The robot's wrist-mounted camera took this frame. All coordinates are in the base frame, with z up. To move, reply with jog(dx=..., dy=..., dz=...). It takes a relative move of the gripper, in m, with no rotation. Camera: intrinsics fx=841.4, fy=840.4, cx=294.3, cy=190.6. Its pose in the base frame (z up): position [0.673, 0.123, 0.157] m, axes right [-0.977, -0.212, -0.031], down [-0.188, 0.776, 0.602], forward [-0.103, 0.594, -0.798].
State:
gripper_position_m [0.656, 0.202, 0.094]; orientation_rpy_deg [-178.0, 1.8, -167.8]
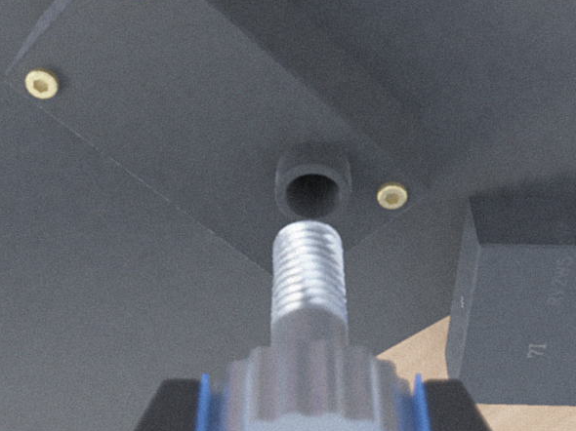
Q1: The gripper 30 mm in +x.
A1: jog(dx=0.030, dy=0.000, dz=0.000)
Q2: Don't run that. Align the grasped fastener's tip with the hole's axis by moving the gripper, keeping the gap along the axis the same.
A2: jog(dx=-0.004, dy=0.015, dz=0.000)
